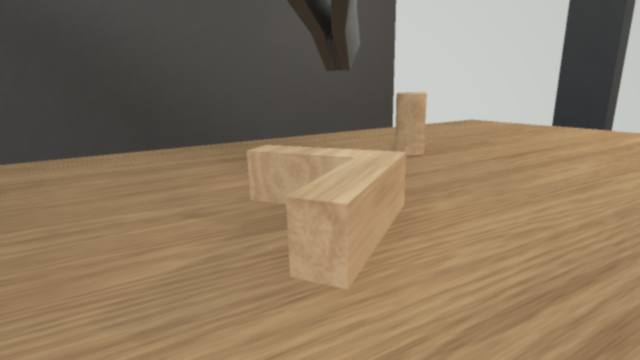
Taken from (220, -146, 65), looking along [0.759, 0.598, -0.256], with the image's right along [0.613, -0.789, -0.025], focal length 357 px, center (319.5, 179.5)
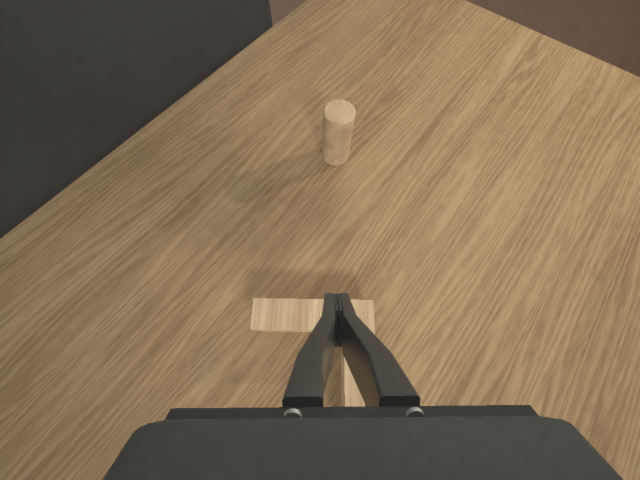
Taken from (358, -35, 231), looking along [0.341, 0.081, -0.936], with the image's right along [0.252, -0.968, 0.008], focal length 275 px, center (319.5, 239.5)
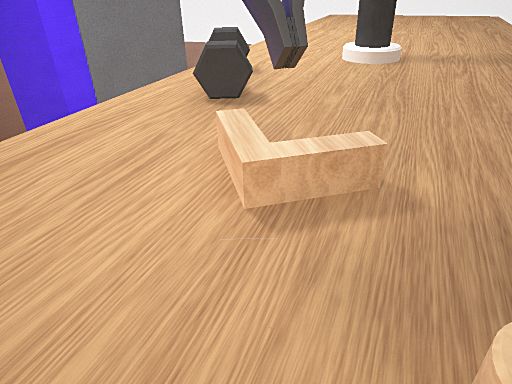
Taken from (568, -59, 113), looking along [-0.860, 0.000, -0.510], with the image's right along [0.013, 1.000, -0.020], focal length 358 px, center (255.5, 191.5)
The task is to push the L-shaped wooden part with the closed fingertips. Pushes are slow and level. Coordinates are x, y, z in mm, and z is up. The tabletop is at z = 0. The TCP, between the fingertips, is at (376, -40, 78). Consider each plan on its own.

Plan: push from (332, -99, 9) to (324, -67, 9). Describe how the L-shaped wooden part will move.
It slides, and turns clockwise by about 20° (seen from above).

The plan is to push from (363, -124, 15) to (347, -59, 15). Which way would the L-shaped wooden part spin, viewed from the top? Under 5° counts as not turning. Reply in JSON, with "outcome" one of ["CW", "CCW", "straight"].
{"outcome": "CW"}

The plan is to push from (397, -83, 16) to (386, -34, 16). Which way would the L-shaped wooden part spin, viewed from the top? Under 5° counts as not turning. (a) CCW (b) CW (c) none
a

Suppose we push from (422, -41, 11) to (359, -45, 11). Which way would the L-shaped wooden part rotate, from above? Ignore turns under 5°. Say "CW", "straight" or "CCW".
straight

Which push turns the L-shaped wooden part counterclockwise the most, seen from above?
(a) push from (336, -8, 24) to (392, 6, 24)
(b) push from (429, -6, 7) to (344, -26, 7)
(b)
